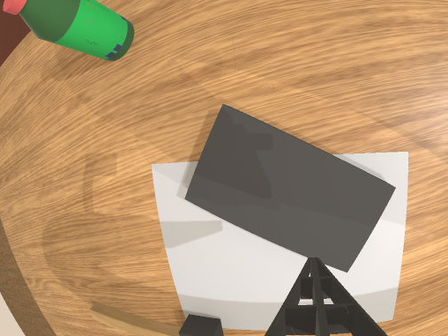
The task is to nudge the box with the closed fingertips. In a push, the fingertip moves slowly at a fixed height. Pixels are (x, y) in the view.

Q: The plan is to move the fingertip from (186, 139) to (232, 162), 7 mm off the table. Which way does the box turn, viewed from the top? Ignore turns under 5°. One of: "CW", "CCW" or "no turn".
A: no turn
